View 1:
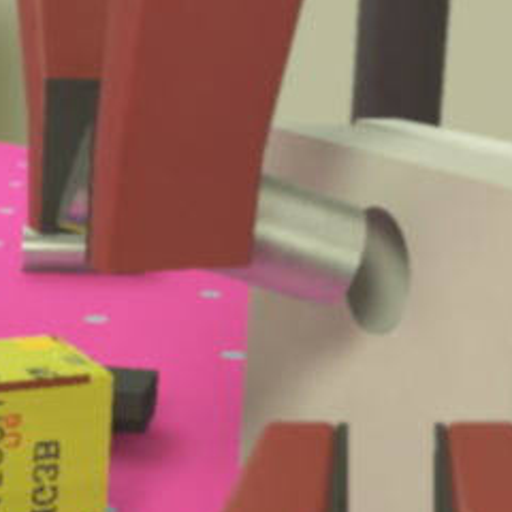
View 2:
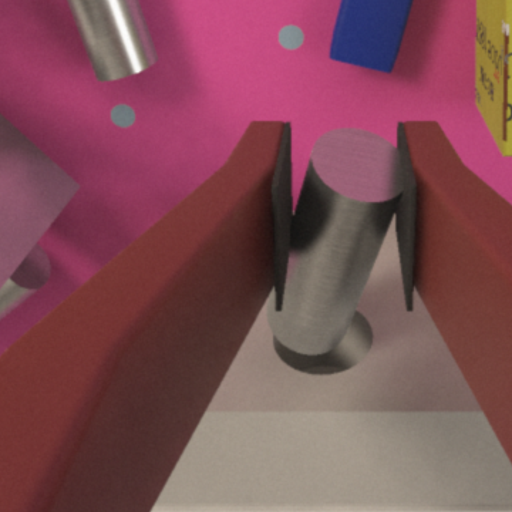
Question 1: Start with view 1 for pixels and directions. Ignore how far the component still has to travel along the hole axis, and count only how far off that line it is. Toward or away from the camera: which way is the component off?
Toward the camera
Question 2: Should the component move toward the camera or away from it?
away
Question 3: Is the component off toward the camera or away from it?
toward
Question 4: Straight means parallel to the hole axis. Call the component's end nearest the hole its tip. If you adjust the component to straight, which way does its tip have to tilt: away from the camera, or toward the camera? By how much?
Away from the camera, 10.1 degrees
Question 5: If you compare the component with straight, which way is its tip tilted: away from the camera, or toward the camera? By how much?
Toward the camera, 10.1 degrees
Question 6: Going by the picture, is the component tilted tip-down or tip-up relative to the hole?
tip-down
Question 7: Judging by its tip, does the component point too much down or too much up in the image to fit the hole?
down
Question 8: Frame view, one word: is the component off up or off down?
up
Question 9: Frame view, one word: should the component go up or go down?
down
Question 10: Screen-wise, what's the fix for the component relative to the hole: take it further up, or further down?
Take it further down on the screen.
